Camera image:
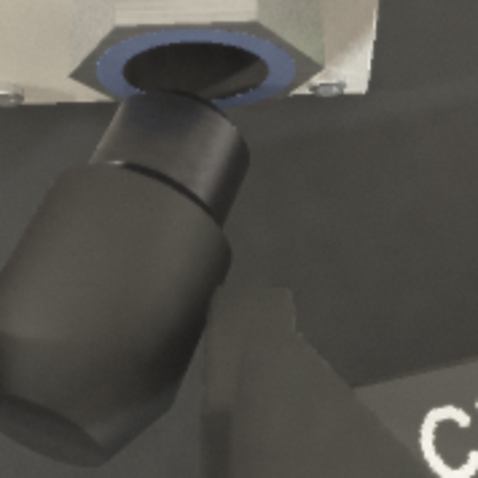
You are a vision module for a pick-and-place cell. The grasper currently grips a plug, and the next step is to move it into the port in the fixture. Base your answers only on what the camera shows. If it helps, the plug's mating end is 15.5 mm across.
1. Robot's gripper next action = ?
Tilt the plug's tail end 21.7 degrees to the right and 14.6 degrees further from the camera, pivoting on its tip. Shift the plug 0.0005 m to the right and 0.0060 m nearer to the camera. Then guide it straight in.
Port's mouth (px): [196, 72]
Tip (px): [191, 123]
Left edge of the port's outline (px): [122, 72]
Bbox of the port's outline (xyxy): [122, 41, 269, 100]
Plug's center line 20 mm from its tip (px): [115, 276]
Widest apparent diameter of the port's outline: 147 px
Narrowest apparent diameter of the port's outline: 59 px
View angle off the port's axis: 66.2 degrees
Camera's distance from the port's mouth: 11.9 cm
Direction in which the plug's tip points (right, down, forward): [0.34, -0.69, 0.63]
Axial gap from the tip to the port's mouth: 0.0034 m
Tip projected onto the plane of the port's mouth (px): [191, 94]
